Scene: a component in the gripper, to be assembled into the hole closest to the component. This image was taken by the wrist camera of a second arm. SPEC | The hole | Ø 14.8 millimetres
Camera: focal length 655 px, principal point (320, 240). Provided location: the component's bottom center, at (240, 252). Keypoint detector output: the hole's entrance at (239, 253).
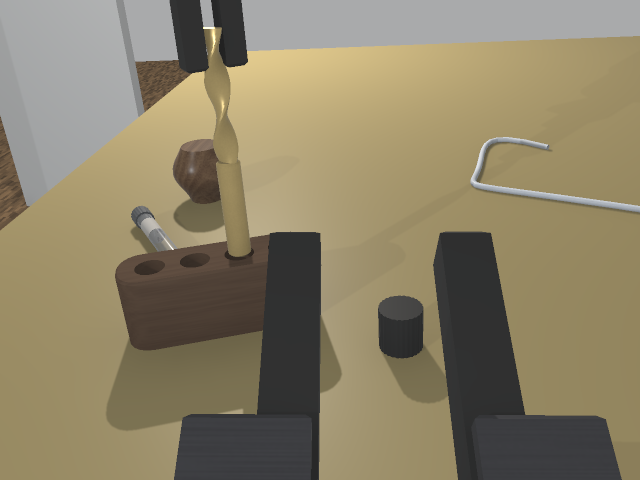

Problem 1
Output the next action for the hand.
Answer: It's lined up and straight, so slide it straight in.
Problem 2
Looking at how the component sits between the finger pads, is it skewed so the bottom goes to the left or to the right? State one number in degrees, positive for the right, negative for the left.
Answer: 1
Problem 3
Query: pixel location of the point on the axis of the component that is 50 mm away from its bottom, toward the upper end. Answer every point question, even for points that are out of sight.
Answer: (227, 158)
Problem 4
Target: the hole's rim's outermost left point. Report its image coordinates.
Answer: (224, 255)
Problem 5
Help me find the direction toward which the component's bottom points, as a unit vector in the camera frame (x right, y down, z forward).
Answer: [0.06, 0.89, 0.46]
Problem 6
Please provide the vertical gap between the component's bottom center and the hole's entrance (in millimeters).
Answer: 0 mm
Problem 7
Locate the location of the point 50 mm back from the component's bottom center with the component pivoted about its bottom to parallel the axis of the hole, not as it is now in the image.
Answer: (227, 158)
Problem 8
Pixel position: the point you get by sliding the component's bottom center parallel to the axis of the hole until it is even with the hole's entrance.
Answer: (240, 253)
